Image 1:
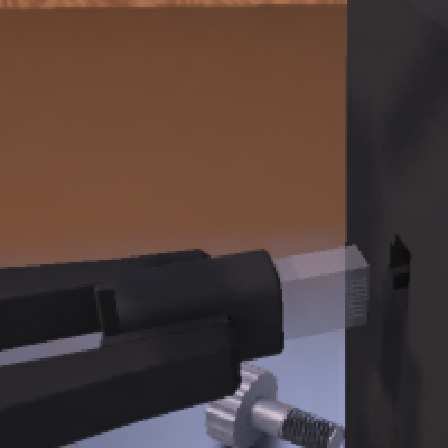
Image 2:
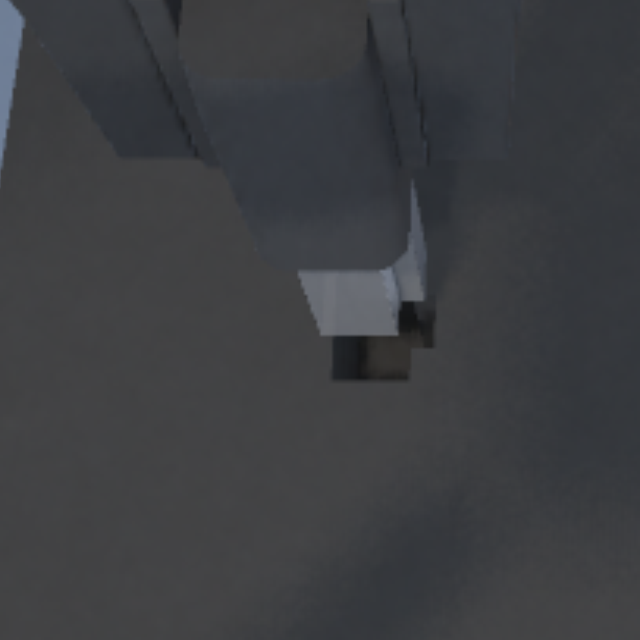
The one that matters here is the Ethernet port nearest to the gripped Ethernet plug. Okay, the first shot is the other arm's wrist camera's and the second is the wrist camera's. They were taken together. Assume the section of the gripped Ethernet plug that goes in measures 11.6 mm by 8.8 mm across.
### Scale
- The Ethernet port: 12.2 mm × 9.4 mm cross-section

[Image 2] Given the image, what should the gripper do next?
Shift the gripped Ethernet plug 1 mm to the near side. Then guide it straight in.
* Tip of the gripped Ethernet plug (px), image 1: (363, 284)
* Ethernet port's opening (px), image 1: (401, 272)
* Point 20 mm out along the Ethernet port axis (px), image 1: (286, 294)
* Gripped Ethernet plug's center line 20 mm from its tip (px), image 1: (244, 306)
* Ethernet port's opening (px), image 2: (372, 321)
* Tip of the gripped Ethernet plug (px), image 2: (363, 277)
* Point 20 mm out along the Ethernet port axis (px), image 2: (340, 209)
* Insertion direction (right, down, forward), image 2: [-0.04, 0.35, 0.93]
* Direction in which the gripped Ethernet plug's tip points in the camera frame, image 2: [-0.04, 0.35, 0.93]
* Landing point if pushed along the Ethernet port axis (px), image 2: (373, 312)
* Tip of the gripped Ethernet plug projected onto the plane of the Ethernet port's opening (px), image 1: (401, 277)
